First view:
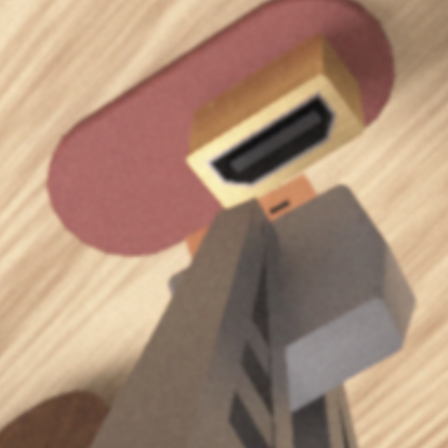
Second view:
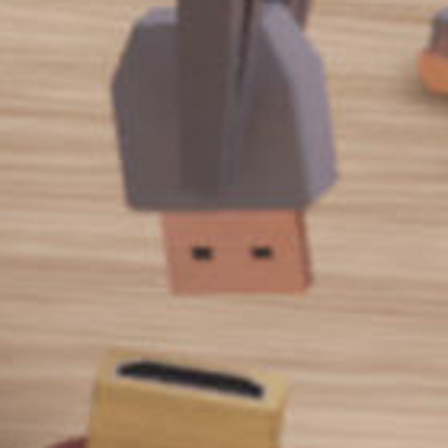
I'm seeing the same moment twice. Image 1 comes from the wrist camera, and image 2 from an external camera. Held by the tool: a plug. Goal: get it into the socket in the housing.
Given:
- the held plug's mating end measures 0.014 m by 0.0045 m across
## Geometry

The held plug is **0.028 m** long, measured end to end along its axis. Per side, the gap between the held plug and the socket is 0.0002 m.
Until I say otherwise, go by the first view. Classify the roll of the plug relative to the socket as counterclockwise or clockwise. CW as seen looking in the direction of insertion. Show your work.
Across its tip, its midline runs from (193, 254) to (312, 189)
Matched to the socket, that would run from (199, 263) to (306, 180)
So it's rolled about 10° clockwise
Answer: Clockwise
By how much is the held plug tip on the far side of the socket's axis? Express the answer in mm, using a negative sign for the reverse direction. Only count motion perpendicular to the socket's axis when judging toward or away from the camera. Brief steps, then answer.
The first view: tip at (253, 221), socket at (275, 145)
The second view: tip at (245, 287), socket at (191, 378)
Let g be the gap along the axis, d the offset away from the first view's camera, and s the offset to the right in the first view
s ≈ -2.3 mm
In the first view it looks 7.8 mm out along the axis: 0.48 g + 0.88 d + 0.01 s = 7.8
In the second view it looks 9.2 mm out along the axis: 0.92 g + 0.29 d + 0.28 s = 9.2
Solving: g = 9.5 mm, d = 3.7 mm
Answer: 3.7
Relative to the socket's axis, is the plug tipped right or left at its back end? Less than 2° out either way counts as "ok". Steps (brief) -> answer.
Tip at (253, 221)
20 mm back along its center line: (299, 316)
If it were straight, that would be at (249, 340)
The difference has a component of 49.5 px right
At about 11.18 px/mm, that's 49.5 / 11.18 = 4.4 mm
Its back end leans asin(4.4 / 20) = 13° that way, so its tip points left
Answer: Right
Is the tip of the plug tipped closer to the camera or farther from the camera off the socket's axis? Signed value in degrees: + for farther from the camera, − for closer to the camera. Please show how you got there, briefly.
Tip at (253, 221)
20 mm back along its center line: (299, 316)
If it were straight, that would be at (249, 340)
The difference has a component of 20.0 px closer to the camera
At about 9.21 px/mm, that's 20.0 / 9.21 = 2.2 mm
Its back end leans asin(2.2 / 20) = 6° that way, so its tip points farther from the camera
Answer: 6
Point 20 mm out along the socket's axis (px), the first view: (276, 246)
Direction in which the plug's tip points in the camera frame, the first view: [-0.25, -0.30, 0.92]
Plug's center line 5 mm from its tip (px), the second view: (238, 238)
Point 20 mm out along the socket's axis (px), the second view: (212, 186)
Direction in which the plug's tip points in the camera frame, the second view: [0.13, 0.98, 0.14]
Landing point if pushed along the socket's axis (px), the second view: (235, 378)
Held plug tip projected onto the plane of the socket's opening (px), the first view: (254, 175)
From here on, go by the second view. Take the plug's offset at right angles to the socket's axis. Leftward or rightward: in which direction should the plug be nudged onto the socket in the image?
Leftward
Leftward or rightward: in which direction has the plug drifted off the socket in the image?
Rightward
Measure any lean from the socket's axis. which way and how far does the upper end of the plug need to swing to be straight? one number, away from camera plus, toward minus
-4°
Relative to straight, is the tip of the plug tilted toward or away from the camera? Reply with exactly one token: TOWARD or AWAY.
TOWARD
